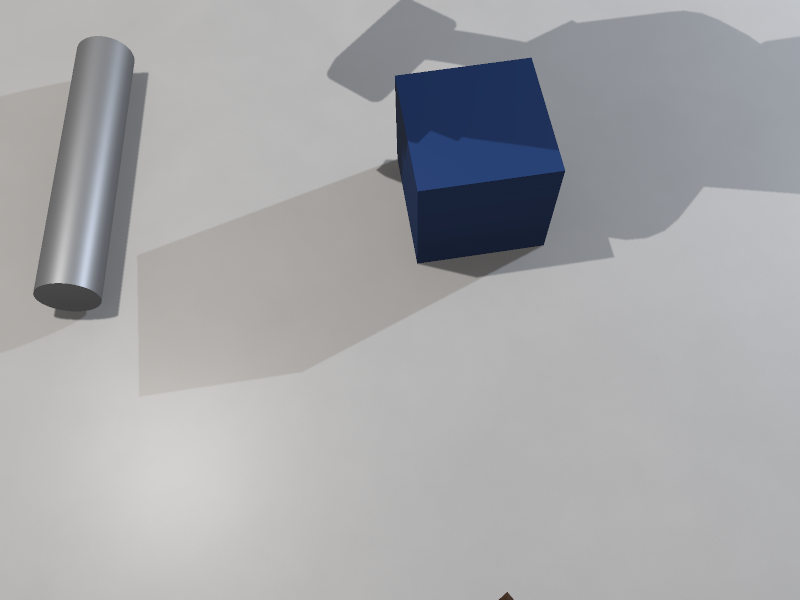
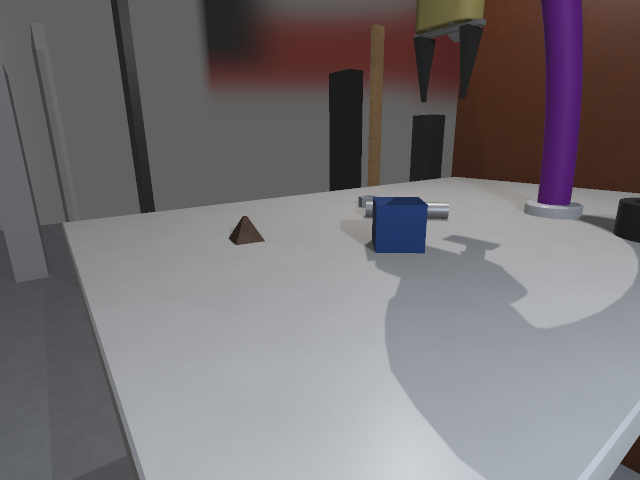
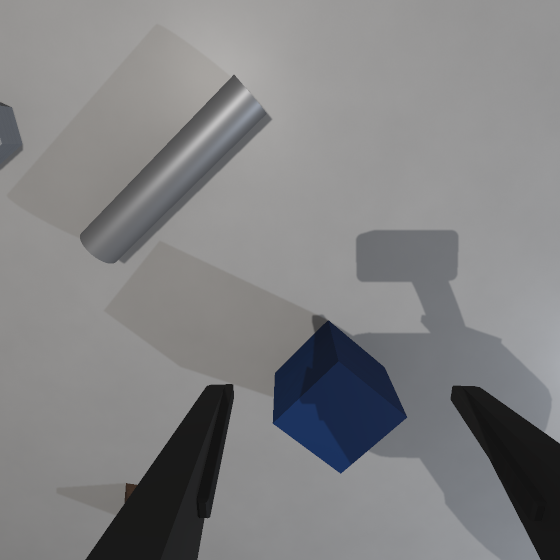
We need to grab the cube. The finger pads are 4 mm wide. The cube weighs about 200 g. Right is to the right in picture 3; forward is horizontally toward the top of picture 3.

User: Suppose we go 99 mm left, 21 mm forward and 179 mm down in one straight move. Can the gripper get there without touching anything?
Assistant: No.
